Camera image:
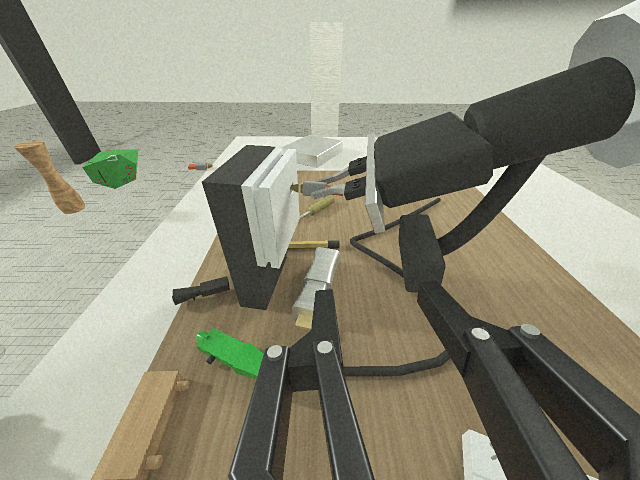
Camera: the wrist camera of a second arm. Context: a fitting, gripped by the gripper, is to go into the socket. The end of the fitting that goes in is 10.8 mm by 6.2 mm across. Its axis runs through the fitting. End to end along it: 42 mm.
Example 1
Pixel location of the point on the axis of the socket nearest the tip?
[292, 188]
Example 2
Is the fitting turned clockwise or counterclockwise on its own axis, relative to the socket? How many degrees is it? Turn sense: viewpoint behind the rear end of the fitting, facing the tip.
Unclear from this view: probably between 48° clockwise and 14° clockwise. A closer look or another angle would help.
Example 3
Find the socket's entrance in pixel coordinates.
[292, 188]
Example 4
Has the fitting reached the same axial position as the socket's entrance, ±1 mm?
Yes
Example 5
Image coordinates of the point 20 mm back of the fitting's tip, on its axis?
[315, 189]
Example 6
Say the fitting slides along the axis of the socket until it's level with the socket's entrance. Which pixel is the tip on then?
[290, 187]
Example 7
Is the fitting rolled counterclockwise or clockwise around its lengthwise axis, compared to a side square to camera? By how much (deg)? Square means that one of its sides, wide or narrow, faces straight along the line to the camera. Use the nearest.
Can't tell exactly from this view: somewhere between 16° clockwise and 18° counterclockwise. I'd look again from closer, or from another side.
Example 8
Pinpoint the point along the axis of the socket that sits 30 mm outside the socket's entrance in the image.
[328, 191]
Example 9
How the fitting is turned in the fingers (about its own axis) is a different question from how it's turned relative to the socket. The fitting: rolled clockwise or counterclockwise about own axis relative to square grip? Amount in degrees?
Can't tell exactly from this view: somewhere between 25° clockwise and 9° counterclockwise. I'd look again from closer, or from another side.
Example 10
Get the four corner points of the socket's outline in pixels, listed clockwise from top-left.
[293, 181], [293, 189], [290, 195], [289, 188]
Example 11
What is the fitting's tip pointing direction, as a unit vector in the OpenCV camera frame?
[-0.99, -0.10, 0.12]
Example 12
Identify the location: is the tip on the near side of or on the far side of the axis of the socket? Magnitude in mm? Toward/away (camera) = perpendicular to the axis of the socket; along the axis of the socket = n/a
Unclear from this view: probably between 14 mm to the near side and 0 mm. I'd look again from closer, or from another side.
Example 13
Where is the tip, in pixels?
[291, 187]
